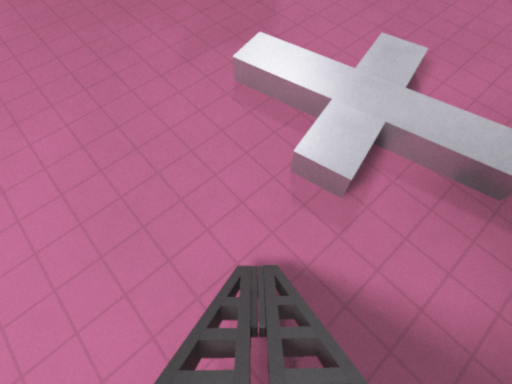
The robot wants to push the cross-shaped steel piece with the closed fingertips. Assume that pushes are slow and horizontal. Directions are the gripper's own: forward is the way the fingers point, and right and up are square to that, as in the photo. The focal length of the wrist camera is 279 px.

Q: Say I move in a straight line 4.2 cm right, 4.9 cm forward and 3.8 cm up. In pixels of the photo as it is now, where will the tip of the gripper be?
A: (344, 135)

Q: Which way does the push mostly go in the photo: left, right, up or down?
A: up

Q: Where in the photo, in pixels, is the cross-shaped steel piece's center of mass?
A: (364, 105)

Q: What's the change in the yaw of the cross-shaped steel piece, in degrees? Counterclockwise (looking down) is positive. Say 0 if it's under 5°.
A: 0
